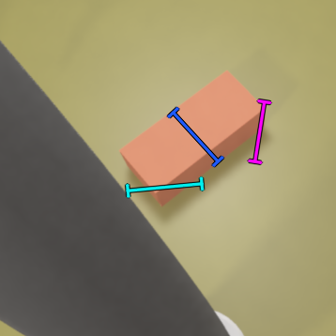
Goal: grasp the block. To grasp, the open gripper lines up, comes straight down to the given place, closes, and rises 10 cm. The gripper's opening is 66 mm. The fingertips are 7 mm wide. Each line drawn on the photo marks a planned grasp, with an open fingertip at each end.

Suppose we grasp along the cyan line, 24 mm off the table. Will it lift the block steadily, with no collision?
No
